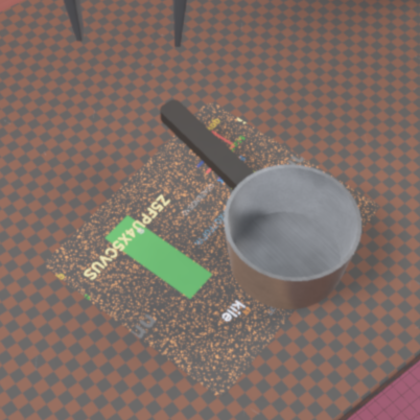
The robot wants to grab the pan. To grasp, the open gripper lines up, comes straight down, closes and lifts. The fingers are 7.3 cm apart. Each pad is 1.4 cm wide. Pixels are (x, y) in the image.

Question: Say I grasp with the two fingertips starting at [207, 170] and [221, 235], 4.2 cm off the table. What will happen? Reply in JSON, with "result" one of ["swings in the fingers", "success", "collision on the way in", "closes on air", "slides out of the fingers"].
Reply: {"result": "collision on the way in"}
